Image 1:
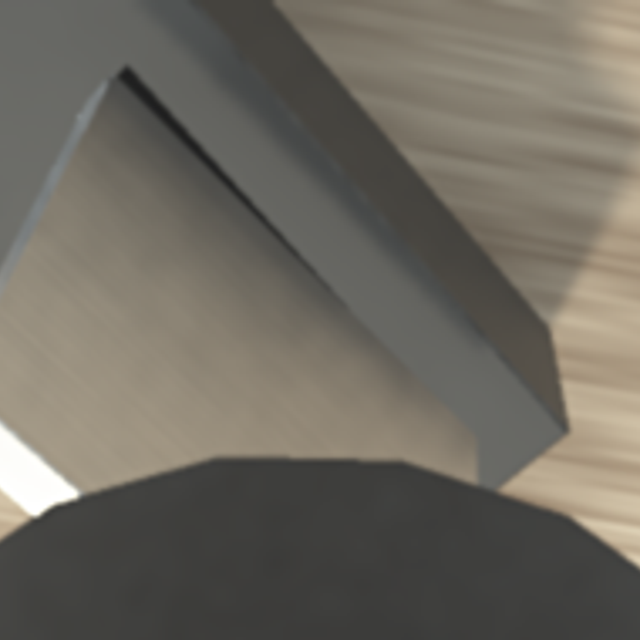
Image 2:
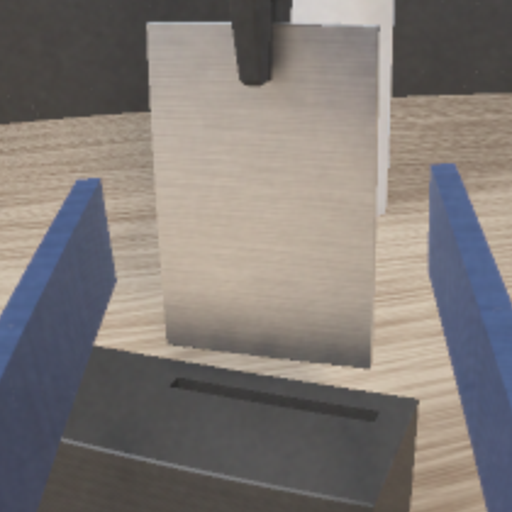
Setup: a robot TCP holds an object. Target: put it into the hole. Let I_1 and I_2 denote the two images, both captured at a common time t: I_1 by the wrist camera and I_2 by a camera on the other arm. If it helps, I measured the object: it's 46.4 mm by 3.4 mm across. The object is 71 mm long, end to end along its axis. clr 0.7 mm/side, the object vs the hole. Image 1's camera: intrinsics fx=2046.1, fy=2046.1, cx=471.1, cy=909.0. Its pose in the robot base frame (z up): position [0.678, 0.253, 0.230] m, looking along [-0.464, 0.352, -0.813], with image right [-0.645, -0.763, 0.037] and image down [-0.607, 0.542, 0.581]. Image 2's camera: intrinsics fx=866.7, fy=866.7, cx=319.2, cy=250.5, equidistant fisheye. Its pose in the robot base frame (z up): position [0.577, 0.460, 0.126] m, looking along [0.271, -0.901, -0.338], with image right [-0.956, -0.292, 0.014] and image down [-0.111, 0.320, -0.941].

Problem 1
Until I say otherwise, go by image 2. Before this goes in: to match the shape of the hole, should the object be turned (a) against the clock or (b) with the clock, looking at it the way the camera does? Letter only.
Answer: b
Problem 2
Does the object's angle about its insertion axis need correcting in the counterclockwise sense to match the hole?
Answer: No.
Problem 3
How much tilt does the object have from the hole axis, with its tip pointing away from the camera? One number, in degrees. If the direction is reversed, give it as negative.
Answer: 1
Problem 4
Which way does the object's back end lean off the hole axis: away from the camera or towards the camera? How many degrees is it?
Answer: Towards, 1°
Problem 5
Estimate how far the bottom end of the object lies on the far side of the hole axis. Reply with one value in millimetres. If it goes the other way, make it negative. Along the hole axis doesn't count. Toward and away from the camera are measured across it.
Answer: 3
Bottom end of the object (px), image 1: (291, 275)
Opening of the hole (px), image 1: (287, 276)
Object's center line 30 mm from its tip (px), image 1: (269, 402)
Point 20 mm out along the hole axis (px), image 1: (279, 350)
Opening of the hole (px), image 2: (271, 399)
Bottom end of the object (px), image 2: (267, 354)
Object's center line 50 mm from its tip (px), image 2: (261, 129)
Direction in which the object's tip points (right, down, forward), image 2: [0.00, 0.93, 0.36]
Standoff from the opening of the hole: 10 mm
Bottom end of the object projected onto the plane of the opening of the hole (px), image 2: (267, 392)
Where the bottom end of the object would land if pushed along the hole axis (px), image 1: (294, 243)
